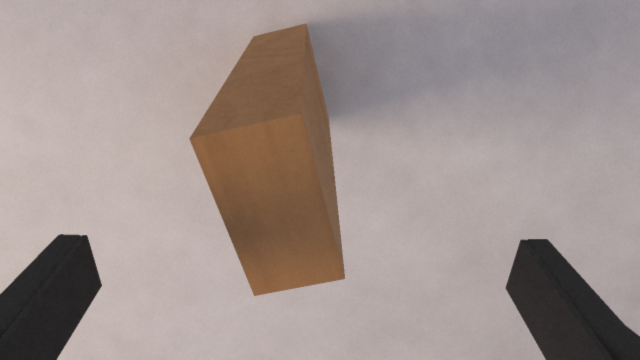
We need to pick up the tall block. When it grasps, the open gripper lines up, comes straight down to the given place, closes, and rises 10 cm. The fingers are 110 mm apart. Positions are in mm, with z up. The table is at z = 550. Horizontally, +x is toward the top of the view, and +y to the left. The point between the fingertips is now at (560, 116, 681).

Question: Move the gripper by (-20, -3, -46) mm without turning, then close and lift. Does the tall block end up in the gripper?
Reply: No
